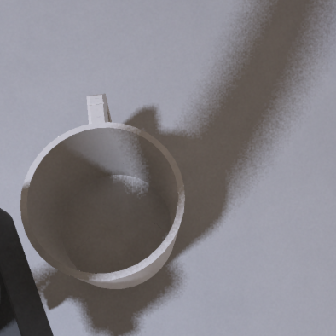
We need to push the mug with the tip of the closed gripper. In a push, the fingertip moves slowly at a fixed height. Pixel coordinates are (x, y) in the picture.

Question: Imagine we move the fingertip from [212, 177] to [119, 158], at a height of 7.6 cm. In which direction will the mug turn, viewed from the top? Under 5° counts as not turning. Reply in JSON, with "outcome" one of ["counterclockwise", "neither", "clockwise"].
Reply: {"outcome": "counterclockwise"}
